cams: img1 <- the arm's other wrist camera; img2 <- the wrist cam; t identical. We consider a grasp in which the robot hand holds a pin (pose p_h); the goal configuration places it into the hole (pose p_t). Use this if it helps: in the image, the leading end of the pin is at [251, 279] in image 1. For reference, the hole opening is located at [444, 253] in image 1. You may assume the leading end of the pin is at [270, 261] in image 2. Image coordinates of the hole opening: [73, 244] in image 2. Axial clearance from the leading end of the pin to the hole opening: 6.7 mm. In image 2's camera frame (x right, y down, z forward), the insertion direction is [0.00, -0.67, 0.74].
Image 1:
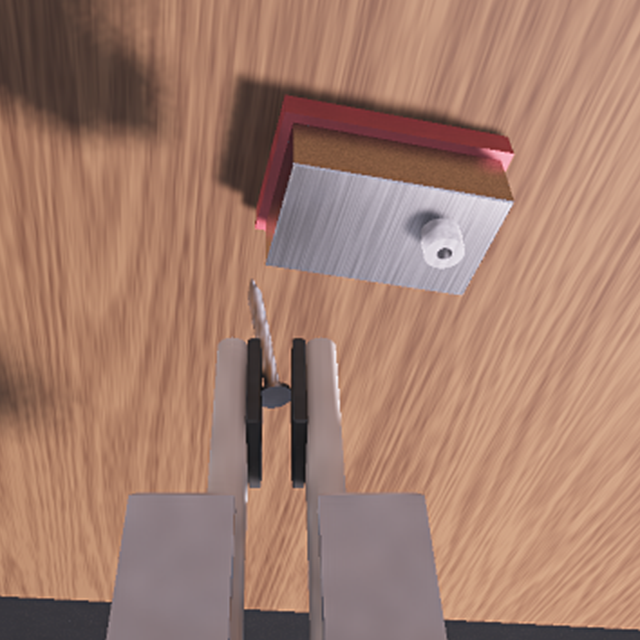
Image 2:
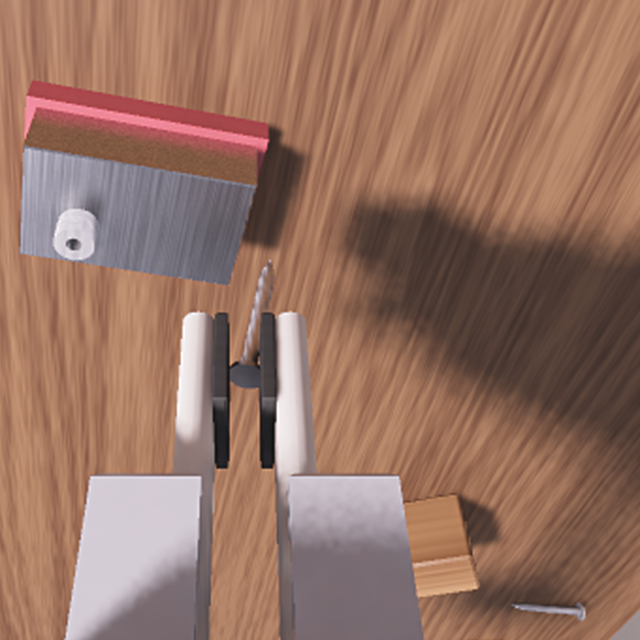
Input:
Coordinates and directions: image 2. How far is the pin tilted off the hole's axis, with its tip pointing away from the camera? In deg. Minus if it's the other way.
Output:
-1
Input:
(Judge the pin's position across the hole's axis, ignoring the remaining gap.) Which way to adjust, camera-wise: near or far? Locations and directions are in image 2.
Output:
Far.
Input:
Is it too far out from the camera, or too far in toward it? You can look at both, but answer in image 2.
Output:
Too far in toward the camera, 7.0 mm.
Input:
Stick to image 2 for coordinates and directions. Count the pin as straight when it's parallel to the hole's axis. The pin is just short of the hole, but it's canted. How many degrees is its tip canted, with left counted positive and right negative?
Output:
-9°
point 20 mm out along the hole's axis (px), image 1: [459, 321]
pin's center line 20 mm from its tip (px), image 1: [265, 349]
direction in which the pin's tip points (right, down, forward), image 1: [-0.16, -0.71, 0.69]
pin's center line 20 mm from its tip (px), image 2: [256, 329]
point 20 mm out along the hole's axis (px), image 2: [58, 310]
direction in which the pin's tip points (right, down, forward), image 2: [0.16, -0.66, 0.73]
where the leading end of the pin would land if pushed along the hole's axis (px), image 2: [269, 240]
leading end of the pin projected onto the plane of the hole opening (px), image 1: [252, 258]
